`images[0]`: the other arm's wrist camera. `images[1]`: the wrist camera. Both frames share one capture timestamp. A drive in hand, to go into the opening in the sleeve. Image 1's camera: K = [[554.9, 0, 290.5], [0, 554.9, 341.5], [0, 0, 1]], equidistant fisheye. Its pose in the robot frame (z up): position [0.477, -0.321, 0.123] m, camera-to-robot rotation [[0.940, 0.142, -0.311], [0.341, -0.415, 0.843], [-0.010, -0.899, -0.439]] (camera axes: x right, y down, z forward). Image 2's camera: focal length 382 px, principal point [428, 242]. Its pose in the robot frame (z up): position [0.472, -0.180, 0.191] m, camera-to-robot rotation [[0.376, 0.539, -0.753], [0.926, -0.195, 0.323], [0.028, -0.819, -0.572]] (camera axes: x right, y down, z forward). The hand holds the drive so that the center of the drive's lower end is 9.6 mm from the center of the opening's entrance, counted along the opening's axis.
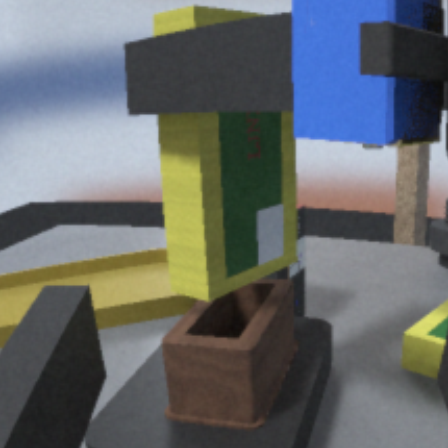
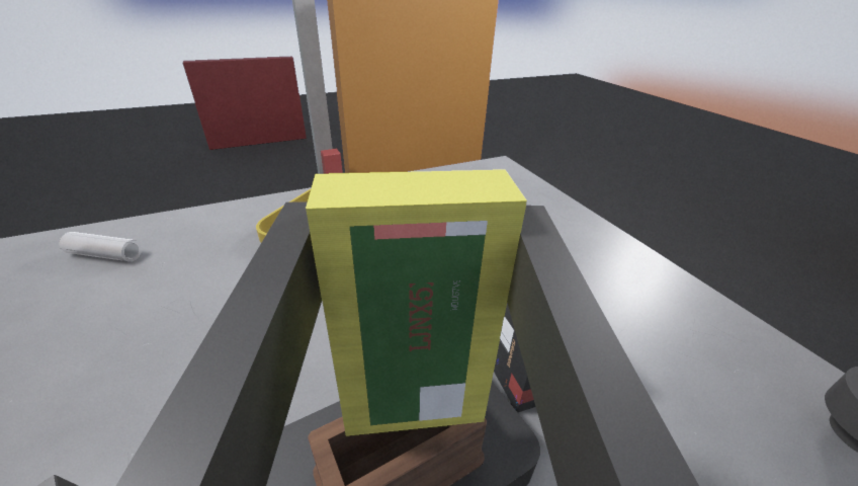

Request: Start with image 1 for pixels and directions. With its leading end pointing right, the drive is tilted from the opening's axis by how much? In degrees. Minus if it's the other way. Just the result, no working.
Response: 0
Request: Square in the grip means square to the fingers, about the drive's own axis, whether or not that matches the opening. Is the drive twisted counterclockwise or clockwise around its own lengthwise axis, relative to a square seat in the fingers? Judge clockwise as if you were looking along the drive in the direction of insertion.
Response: counterclockwise
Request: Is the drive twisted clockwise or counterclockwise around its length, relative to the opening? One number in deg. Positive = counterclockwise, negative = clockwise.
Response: -23
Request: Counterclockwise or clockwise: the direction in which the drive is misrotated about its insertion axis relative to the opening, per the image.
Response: clockwise
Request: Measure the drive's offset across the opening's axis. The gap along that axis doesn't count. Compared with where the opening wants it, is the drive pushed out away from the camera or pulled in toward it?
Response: Pushed out
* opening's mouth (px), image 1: [234, 306]
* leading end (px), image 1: [238, 275]
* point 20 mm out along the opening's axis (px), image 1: [231, 252]
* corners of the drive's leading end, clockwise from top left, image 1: [171, 291], [261, 254], [297, 261], [209, 301]
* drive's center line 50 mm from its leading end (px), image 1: [231, 135]
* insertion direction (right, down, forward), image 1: [0.01, 0.90, 0.44]
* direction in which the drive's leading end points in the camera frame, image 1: [0.02, 0.90, 0.43]
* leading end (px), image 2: [414, 406]
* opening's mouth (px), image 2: [399, 428]
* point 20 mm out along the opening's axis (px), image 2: [398, 397]
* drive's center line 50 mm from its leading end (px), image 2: [415, 310]
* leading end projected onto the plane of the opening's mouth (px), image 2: [413, 420]
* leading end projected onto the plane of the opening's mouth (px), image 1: [239, 300]
